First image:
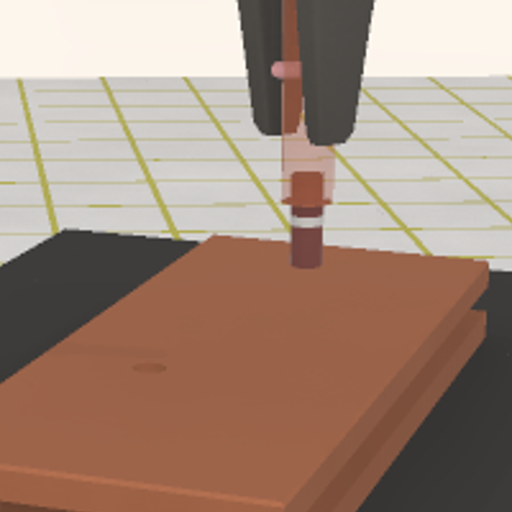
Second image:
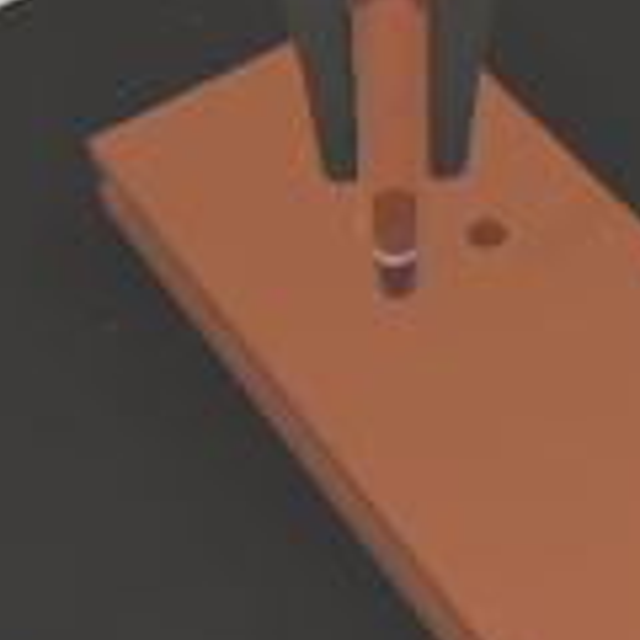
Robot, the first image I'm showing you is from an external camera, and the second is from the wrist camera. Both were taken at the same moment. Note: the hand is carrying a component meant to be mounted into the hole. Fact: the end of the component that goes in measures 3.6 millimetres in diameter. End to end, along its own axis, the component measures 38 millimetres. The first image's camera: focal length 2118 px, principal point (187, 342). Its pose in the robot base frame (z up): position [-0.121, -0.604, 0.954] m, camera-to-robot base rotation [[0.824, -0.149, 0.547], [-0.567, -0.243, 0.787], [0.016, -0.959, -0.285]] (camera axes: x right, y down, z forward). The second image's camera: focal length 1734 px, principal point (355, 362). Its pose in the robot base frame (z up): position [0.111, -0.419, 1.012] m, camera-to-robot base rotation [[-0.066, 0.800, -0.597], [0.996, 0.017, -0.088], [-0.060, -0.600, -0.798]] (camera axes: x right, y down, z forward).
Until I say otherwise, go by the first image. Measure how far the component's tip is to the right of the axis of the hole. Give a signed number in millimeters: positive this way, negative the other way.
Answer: 17
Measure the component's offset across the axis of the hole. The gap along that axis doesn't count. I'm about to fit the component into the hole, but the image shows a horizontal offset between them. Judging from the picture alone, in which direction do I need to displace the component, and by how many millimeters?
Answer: Left, 17 mm.
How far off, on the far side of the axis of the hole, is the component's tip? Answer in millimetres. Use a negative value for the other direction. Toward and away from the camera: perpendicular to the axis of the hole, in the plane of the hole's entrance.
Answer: 3
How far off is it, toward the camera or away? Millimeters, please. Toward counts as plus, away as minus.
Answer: -3 mm
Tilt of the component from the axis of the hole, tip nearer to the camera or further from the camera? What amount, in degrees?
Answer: nearer, 1.0 degrees
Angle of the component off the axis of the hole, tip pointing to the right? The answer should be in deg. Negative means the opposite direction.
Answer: 1.0
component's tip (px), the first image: (306, 265)
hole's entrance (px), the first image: (149, 367)
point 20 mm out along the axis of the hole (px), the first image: (151, 187)
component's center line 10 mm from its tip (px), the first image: (307, 174)
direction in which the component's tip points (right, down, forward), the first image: [0.00, 0.96, 0.27]
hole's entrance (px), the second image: (486, 234)
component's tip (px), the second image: (396, 283)
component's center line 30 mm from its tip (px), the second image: (389, 17)
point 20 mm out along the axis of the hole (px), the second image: (486, 81)
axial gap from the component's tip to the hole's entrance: 11 mm
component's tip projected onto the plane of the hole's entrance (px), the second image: (401, 361)
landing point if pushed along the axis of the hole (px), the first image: (302, 363)
